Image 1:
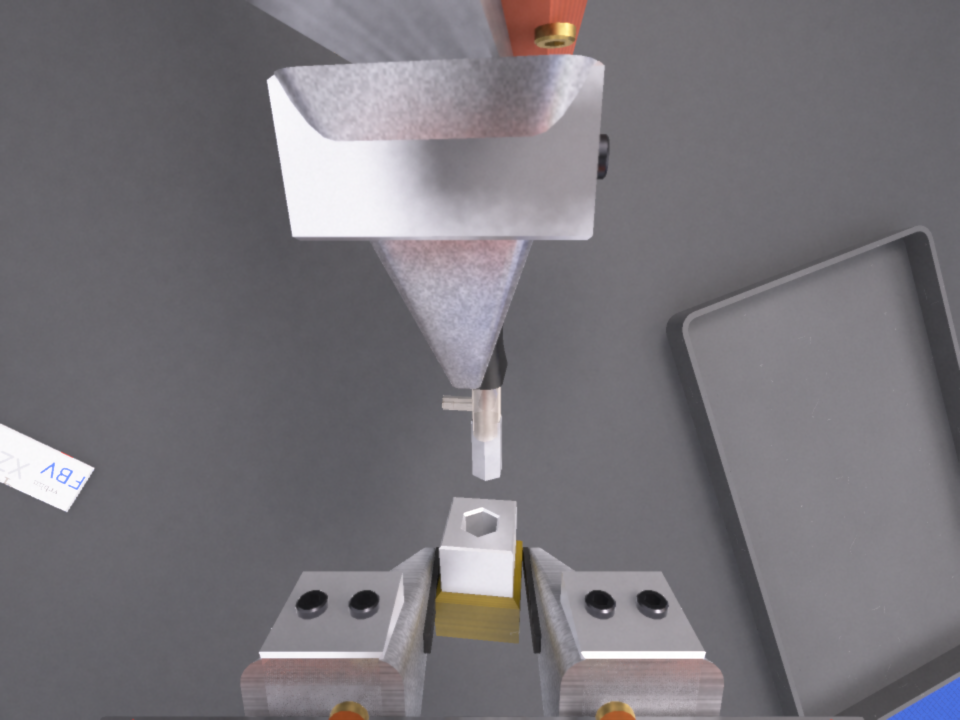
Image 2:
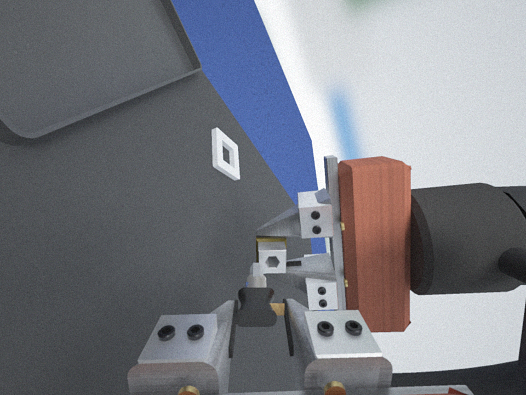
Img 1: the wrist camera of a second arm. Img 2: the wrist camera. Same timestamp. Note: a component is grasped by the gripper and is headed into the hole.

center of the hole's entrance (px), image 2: (272, 262)
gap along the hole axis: 6.3 mm
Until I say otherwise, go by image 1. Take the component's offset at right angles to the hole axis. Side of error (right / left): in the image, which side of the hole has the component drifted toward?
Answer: Right
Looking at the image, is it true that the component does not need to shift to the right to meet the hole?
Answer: Yes
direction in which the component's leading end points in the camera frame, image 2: [-0.02, -0.24, 0.97]
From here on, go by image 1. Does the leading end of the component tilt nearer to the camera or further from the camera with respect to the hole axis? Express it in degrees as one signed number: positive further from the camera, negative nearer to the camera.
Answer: 0.0
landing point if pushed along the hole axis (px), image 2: (256, 261)
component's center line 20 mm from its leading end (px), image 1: (486, 390)
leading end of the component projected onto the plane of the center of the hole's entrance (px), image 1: (487, 495)
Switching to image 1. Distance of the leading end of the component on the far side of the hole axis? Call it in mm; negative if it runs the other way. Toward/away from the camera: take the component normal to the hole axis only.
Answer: 8.7
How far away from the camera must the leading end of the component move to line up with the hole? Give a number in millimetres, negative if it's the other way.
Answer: -8.7
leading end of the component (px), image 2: (256, 267)
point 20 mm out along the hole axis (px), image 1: (478, 439)
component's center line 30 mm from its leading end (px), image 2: (256, 304)
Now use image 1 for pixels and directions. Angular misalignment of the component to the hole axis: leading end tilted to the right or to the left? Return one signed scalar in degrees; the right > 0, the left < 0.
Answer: 0.0
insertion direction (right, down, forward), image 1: [0.02, 0.93, 0.37]
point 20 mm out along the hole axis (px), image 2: (274, 282)
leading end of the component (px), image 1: (487, 471)
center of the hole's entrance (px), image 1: (480, 521)
